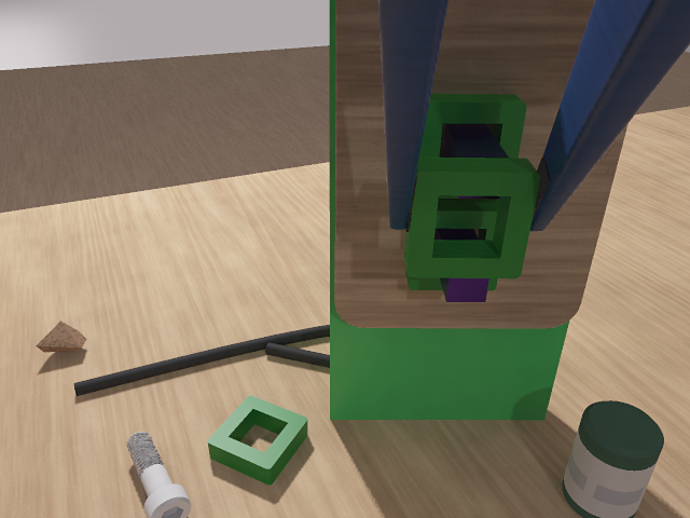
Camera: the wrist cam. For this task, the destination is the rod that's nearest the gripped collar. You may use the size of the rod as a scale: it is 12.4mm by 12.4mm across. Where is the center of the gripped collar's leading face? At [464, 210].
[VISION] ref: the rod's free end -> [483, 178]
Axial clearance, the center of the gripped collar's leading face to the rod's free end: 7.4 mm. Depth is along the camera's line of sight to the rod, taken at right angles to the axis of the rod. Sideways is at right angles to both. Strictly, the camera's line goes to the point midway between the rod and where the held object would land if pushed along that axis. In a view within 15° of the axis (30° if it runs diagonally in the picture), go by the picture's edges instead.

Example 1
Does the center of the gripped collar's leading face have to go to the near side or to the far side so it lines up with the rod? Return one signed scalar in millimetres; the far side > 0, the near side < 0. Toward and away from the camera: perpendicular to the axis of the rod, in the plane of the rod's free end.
-2.7
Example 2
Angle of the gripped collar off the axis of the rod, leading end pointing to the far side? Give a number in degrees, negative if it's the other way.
0
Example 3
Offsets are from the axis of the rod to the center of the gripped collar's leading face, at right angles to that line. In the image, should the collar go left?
No
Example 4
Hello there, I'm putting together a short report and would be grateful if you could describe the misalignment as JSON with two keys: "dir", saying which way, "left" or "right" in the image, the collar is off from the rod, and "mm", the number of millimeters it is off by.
{"dir": "left", "mm": 8.4}
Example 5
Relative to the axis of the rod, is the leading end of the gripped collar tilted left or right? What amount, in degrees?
1° right
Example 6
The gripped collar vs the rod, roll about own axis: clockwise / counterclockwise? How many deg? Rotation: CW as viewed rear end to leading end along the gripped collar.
0°
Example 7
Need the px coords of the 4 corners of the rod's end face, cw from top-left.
[463, 157], [508, 157], [502, 198], [458, 198]
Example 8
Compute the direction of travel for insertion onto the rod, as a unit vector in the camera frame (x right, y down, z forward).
[-0.01, -0.51, 0.86]
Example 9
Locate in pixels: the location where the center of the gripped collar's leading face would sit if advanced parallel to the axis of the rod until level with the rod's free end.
[459, 199]
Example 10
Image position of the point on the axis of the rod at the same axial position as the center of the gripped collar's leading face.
[489, 189]
